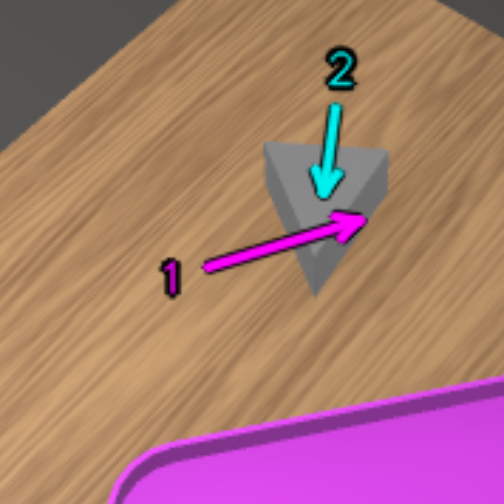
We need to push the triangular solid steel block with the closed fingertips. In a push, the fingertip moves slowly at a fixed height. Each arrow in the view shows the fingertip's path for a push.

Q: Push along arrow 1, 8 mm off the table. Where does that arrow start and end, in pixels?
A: From (207, 267) to (359, 220)

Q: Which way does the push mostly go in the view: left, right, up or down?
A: right

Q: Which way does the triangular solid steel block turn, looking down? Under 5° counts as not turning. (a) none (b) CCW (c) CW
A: b
